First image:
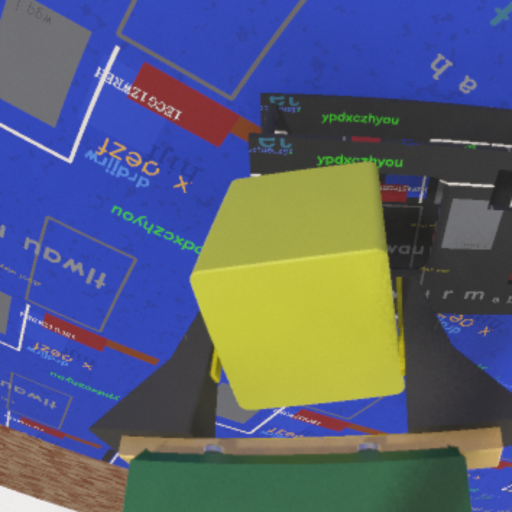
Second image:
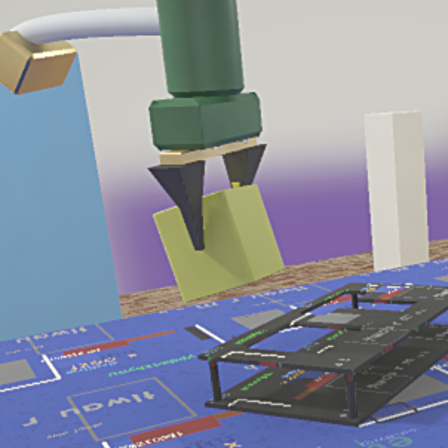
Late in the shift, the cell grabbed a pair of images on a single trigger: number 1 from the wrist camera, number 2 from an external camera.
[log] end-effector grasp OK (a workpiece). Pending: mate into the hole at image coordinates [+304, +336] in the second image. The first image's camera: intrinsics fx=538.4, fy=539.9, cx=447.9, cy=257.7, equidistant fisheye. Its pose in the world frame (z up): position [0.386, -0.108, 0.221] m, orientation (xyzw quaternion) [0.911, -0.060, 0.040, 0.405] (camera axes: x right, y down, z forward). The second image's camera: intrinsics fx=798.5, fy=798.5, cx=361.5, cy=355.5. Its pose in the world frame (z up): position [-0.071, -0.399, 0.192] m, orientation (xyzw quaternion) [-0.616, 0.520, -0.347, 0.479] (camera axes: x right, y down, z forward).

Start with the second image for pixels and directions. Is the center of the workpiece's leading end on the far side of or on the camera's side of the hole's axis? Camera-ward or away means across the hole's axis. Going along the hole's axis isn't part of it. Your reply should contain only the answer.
camera's side

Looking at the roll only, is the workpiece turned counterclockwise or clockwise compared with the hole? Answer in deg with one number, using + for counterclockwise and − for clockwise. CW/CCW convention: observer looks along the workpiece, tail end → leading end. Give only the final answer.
10

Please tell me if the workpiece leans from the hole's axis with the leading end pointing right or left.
right

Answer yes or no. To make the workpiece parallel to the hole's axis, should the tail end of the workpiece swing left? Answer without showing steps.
no

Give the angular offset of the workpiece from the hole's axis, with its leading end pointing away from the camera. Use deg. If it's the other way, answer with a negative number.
-9

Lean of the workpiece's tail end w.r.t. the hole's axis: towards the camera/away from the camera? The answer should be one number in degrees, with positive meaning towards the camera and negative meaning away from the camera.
-9
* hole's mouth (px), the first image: x=371, y=227
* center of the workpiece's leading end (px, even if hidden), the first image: x=313, y=235
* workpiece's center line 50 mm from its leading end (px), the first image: x=303, y=338
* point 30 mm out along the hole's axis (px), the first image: x=373, y=284
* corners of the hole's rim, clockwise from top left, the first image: x=306, y=173, x=447, y=180, x=426, y=272, x=307, y=269
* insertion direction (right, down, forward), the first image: [-0.12, -0.73, 0.67]
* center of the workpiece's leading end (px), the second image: x=236, y=285
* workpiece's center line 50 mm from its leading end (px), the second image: x=206, y=200
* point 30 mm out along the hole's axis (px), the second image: x=300, y=286
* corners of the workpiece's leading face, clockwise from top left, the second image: x=183, y=303, x=220, y=288, x=285, y=268, x=253, y=282
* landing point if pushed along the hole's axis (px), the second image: x=243, y=343
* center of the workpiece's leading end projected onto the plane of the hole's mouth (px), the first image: x=319, y=168

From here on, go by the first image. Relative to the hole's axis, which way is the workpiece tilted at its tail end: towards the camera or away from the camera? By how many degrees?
towards, 15°

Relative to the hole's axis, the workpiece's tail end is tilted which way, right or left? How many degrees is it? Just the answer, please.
0°

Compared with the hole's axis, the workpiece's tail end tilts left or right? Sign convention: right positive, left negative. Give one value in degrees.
0
